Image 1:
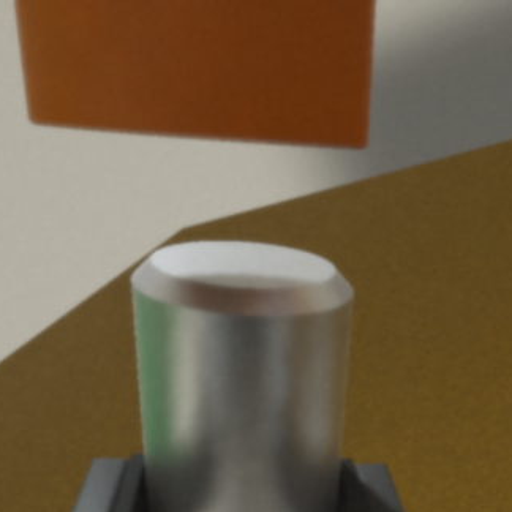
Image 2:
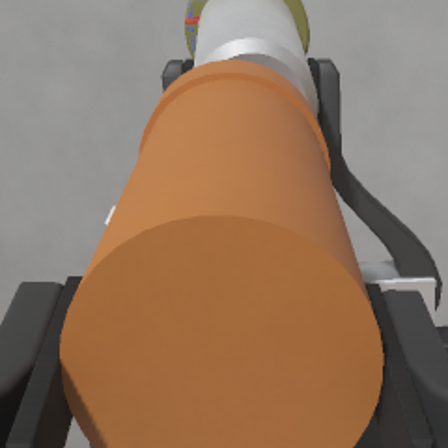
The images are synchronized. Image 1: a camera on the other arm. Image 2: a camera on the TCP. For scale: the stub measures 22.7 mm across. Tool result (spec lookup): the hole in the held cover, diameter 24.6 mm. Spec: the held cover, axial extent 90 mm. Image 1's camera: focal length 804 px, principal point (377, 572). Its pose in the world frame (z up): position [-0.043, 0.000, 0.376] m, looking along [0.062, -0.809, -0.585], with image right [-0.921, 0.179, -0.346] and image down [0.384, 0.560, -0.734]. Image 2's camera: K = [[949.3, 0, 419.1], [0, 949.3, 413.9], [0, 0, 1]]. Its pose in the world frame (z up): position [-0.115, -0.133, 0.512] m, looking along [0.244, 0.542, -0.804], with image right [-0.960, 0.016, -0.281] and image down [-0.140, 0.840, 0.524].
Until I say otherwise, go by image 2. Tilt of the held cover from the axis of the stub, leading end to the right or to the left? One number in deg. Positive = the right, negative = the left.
1

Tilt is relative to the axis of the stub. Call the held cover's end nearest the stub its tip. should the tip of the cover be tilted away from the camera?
no

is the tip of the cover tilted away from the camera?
yes

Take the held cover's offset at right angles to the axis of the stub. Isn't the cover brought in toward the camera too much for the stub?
No

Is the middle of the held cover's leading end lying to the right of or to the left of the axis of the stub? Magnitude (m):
Left, 0.0036 m

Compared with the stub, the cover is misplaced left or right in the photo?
Left

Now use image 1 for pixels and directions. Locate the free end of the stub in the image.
(244, 262)

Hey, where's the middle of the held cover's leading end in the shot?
(204, 136)

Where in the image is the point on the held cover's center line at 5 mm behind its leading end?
(203, 71)

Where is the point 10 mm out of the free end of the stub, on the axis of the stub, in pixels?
(245, 154)

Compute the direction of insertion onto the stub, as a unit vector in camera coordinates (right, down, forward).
[-0.09, 0.83, 0.55]

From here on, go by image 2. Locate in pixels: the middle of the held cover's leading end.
(237, 151)

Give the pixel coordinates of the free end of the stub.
(255, 107)

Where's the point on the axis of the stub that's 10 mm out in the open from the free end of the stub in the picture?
(256, 123)

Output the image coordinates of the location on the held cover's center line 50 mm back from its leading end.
(232, 236)

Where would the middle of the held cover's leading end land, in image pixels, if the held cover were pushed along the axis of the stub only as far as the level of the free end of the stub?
(236, 131)

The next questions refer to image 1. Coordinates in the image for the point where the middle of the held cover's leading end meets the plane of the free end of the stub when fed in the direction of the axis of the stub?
(207, 270)

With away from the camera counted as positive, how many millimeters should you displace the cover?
4.0 mm
